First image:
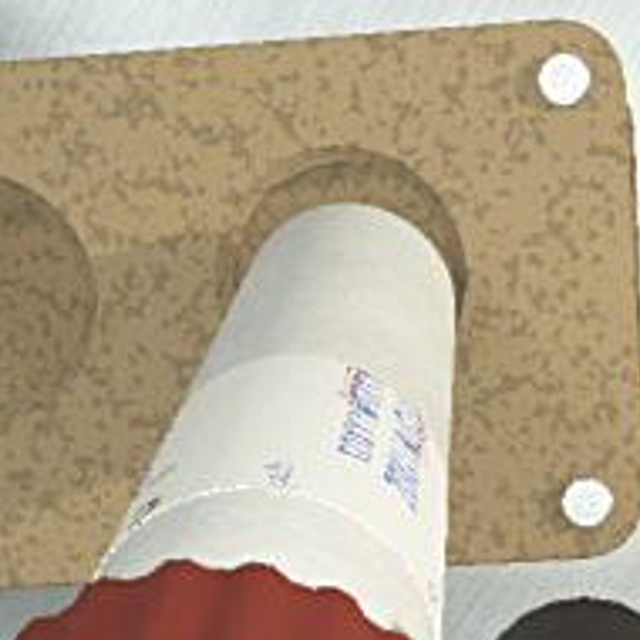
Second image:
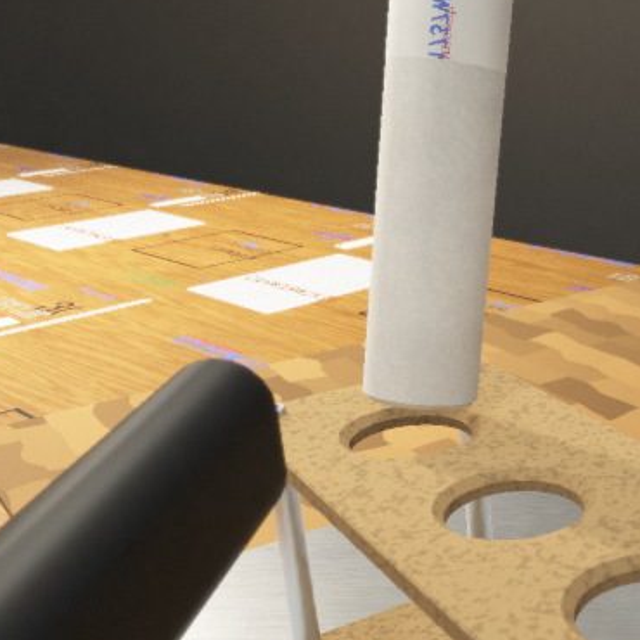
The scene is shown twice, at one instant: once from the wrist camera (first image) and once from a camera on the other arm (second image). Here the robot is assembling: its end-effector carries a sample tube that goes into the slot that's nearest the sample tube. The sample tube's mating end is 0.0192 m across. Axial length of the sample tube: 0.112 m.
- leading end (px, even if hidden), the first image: (350,308)
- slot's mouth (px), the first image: (339,276)
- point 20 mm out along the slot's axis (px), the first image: (302,275)
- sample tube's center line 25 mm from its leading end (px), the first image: (331,379)
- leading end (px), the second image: (420,399)
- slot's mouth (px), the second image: (410,429)
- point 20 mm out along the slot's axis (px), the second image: (398,316)
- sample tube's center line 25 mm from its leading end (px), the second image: (431,253)
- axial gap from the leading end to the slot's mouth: 4.4 mm
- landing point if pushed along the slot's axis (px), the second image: (422,423)
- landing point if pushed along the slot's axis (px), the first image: (357,307)

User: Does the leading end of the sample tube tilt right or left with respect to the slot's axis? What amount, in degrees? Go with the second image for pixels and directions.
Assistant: left, 10°

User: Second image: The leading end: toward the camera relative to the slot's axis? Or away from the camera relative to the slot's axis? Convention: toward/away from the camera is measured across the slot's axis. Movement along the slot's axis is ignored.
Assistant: away

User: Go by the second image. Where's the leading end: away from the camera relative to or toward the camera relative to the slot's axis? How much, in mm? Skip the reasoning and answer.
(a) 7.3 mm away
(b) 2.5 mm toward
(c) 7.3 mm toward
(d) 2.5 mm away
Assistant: d

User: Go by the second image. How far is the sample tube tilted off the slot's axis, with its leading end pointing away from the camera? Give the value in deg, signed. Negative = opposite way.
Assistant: -9

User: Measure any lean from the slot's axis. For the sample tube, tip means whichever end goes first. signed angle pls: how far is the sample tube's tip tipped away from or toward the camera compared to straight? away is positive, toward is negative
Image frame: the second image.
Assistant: -9°

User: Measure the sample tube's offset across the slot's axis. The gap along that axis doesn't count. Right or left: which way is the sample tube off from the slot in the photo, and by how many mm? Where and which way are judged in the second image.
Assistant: Right, 2.1 mm

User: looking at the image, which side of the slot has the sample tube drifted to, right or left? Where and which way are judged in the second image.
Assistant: right

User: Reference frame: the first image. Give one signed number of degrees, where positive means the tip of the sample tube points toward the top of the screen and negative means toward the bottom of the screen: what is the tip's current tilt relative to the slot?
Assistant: 12

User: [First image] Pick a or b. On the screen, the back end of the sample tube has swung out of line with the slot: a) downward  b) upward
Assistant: a
